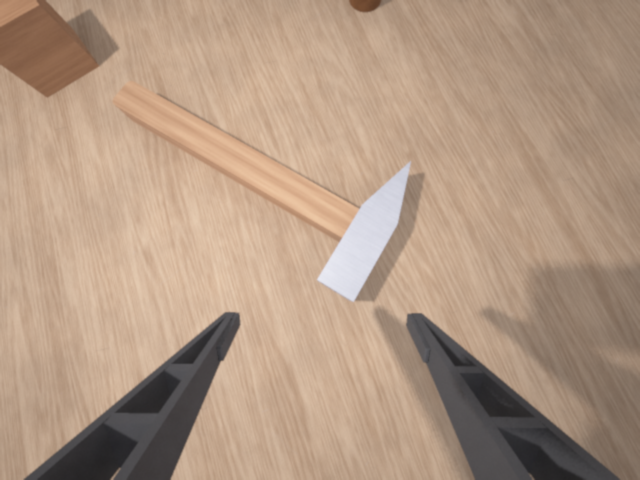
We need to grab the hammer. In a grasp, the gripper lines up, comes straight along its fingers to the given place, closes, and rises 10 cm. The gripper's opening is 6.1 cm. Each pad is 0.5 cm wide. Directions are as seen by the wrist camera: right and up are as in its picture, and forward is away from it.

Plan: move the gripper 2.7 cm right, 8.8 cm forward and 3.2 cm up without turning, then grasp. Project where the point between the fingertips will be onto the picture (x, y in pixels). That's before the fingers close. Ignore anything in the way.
(359, 236)

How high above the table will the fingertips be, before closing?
2.9 cm

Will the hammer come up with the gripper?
No

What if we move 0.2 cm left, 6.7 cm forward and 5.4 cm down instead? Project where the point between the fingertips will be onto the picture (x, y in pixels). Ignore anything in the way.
(318, 375)

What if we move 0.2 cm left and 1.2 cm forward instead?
(317, 310)

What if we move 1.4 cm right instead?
(360, 318)

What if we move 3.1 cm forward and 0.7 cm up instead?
(322, 285)

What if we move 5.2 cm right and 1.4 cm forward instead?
(447, 308)

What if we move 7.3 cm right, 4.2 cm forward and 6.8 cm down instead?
(460, 423)

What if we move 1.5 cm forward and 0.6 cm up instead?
(322, 293)
